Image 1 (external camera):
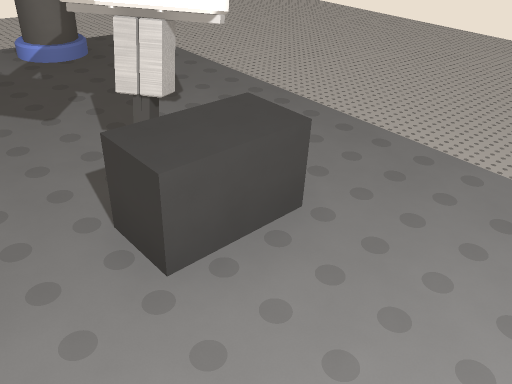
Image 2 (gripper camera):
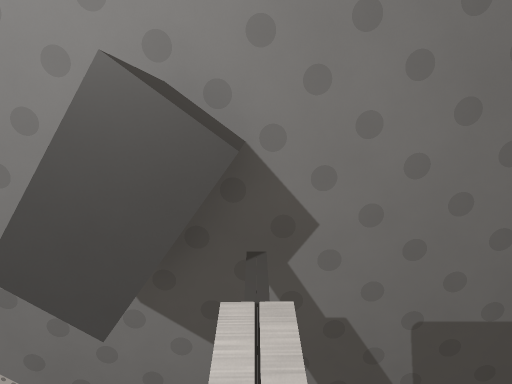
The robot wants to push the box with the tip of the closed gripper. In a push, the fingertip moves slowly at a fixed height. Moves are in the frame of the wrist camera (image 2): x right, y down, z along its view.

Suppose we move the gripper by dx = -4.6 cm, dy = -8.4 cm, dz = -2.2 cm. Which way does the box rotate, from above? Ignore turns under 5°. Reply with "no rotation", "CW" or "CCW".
CCW
